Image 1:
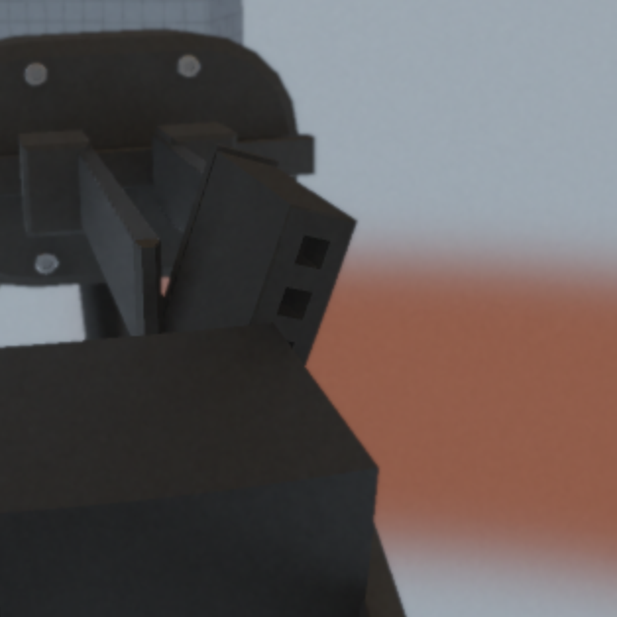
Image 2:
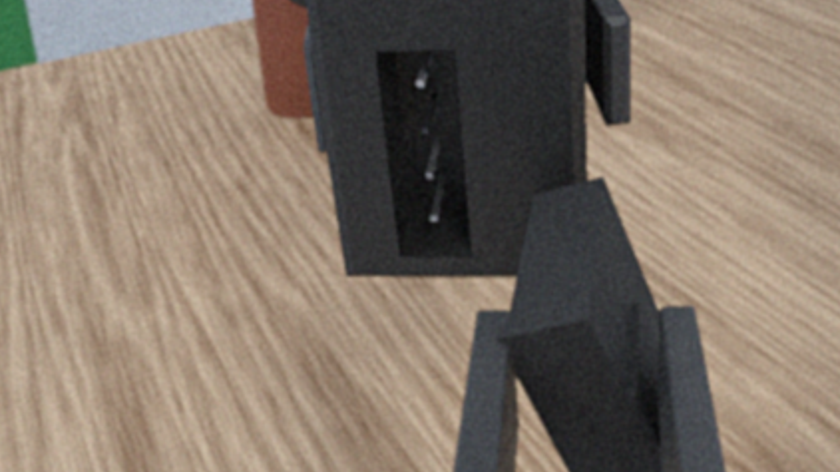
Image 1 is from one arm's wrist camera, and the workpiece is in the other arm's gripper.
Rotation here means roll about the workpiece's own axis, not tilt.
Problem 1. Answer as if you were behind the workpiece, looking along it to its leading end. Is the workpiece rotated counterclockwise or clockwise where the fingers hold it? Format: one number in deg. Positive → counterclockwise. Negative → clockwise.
+19
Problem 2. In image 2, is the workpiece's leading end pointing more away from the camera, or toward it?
Away
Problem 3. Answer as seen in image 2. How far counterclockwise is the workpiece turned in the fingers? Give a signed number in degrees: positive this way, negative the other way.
+19
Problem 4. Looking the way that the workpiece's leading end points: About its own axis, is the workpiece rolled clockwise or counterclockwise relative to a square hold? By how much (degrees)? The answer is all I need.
19° counterclockwise
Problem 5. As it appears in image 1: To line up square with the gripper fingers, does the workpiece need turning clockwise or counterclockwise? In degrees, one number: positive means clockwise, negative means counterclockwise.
-19
